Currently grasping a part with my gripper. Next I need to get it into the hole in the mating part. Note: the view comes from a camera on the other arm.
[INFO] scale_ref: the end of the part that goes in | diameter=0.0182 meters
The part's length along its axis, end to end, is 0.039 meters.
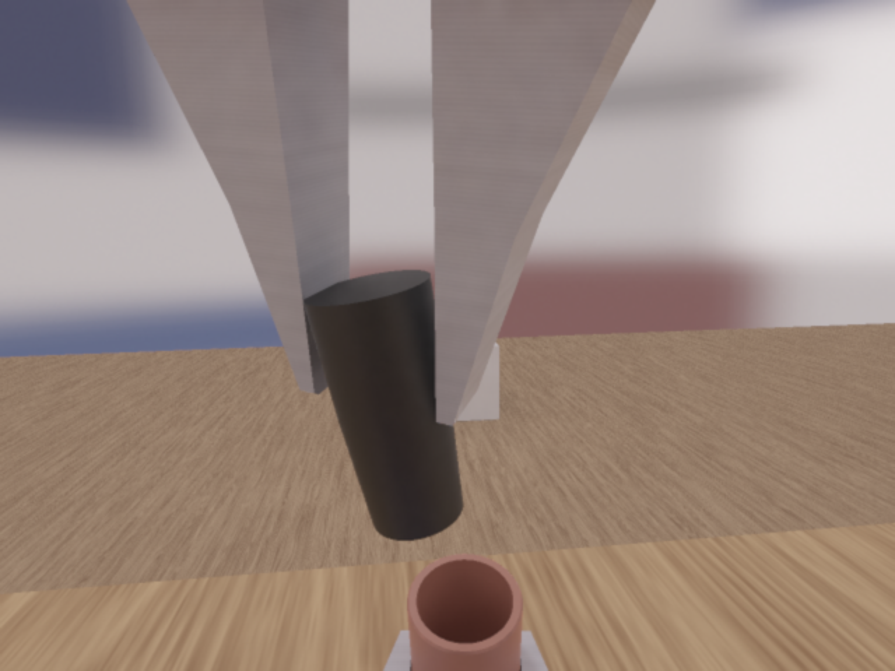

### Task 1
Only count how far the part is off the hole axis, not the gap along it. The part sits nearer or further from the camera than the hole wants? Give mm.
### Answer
Nearer, 1.0 mm.

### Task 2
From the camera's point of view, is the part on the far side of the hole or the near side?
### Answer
The near side

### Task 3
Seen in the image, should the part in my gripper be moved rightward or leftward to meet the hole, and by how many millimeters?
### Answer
Rightward, 7.7 mm

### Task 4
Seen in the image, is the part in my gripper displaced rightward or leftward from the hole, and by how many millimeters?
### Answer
Leftward, 7.7 mm

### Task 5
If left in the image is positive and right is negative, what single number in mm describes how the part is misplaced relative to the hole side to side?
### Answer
+7.7 mm

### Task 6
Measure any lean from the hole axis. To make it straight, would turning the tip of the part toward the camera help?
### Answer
No

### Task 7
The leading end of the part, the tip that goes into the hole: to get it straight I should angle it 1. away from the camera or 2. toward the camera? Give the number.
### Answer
1

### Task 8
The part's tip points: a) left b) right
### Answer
b

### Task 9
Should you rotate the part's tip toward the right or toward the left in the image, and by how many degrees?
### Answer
Toward the left, 8°
